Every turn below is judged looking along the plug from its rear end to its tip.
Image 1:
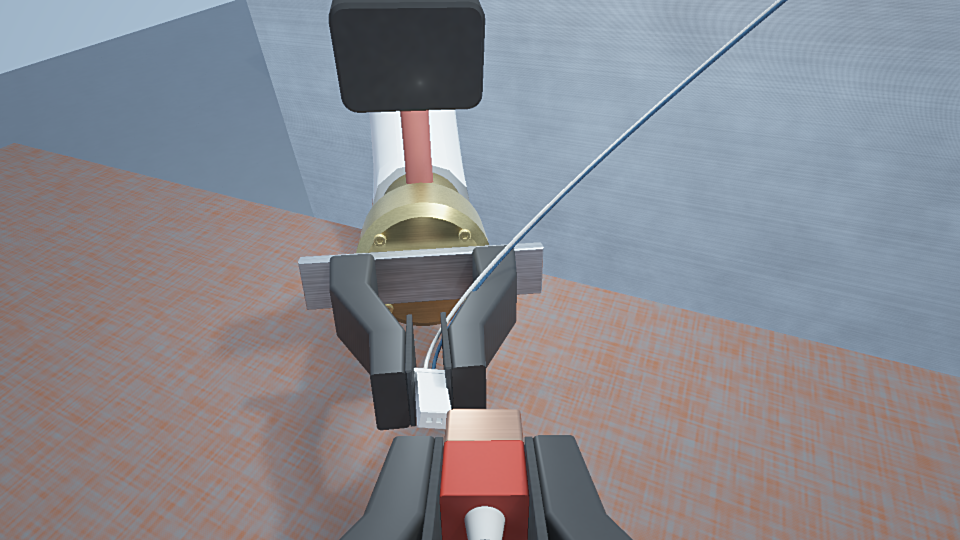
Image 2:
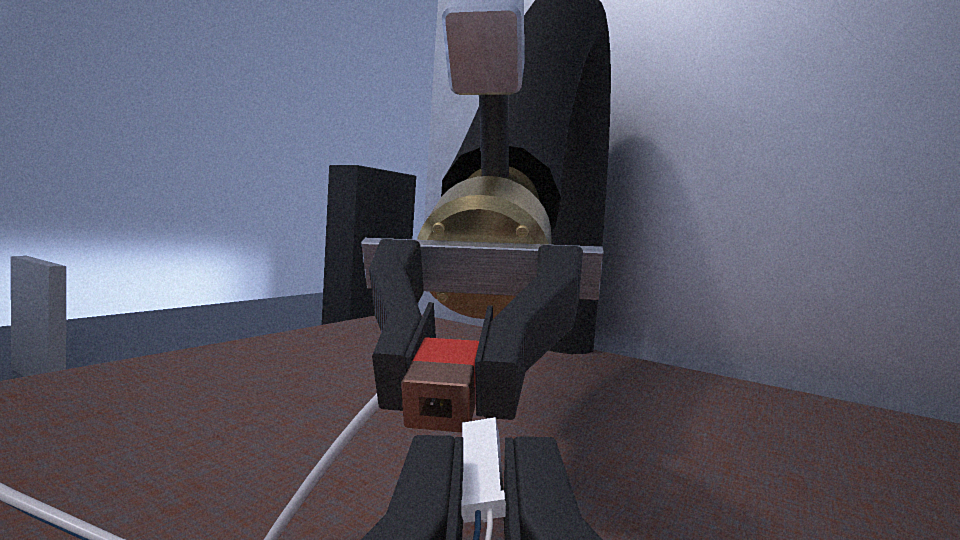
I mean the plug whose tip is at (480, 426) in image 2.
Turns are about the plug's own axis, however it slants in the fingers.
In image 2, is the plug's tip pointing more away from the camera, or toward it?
Away
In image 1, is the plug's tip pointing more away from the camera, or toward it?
Toward
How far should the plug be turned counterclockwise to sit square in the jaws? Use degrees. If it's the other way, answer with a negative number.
-11
